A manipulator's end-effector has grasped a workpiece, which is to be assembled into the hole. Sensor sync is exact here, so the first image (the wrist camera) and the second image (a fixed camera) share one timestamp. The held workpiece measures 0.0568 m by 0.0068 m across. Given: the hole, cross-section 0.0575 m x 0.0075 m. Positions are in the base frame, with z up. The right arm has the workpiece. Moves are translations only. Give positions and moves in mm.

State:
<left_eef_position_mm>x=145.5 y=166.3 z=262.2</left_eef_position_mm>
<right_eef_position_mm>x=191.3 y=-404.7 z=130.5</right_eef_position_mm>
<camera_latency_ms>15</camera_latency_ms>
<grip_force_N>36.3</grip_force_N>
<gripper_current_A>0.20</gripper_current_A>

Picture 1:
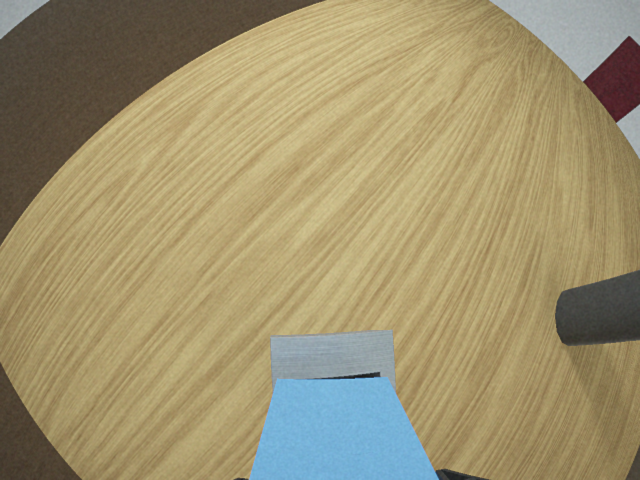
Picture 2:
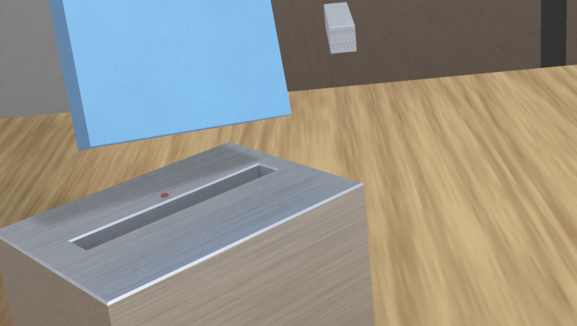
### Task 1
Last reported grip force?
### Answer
36.3 N

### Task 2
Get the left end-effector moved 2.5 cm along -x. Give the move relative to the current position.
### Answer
x=-25.0 y=0.0 z=0.0
